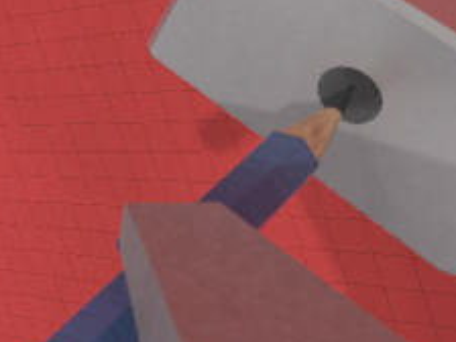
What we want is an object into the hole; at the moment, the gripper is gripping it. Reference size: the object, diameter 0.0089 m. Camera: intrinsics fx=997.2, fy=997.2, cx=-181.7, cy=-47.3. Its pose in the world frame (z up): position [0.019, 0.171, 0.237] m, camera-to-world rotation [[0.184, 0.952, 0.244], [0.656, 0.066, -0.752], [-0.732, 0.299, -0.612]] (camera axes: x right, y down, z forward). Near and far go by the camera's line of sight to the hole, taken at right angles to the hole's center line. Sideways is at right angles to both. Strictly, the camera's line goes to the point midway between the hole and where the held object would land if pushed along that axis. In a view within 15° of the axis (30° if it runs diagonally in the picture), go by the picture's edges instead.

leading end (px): x=346, y=102
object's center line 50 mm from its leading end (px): x=186, y=257
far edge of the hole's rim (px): x=330, y=113
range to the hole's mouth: 18.7 cm
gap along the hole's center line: 1.5 mm
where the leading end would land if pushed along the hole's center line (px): x=349, y=98
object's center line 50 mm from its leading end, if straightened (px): x=192, y=249
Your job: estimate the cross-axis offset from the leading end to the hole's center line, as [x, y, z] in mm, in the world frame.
[-0.6, -0.1, 0.0]
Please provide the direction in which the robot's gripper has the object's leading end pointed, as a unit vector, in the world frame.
[-0.03, 0.02, -1.00]
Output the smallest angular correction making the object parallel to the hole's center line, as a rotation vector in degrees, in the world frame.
[-1, -2, 0]
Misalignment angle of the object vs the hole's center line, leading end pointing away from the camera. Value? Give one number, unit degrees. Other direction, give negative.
-2
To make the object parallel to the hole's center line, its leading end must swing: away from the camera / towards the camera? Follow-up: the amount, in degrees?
away, 2 degrees
